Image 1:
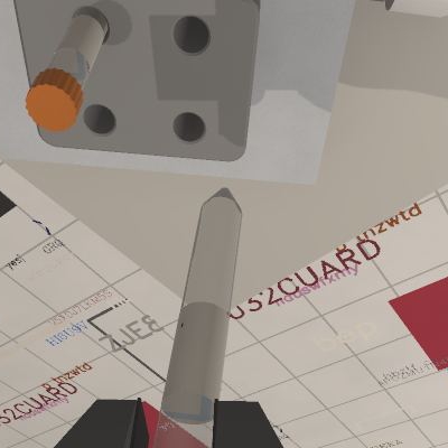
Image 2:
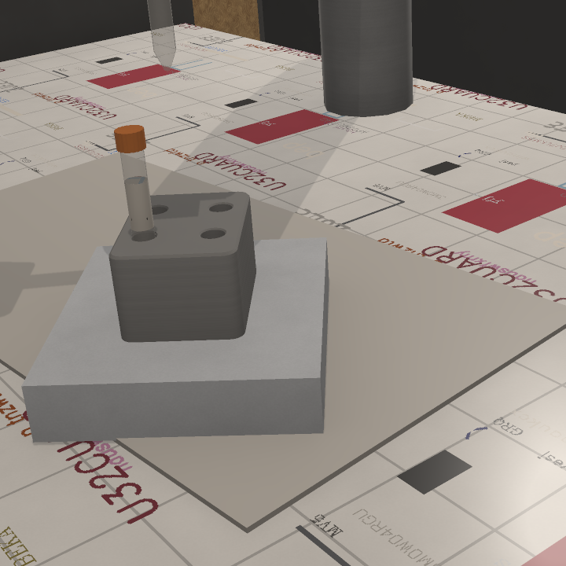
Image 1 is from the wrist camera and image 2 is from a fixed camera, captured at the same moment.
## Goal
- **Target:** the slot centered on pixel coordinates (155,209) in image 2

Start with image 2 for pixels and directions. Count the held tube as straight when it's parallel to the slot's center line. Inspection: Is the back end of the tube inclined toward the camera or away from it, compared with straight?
The back end is inclined 3° toward the camera.
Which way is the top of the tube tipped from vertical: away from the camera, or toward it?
toward
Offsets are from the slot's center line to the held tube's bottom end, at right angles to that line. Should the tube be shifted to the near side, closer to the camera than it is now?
Yes
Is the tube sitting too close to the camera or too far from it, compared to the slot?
Too far
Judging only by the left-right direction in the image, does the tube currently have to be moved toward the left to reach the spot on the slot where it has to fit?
Yes
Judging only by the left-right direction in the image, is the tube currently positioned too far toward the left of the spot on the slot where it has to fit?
No
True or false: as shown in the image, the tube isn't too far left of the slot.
True
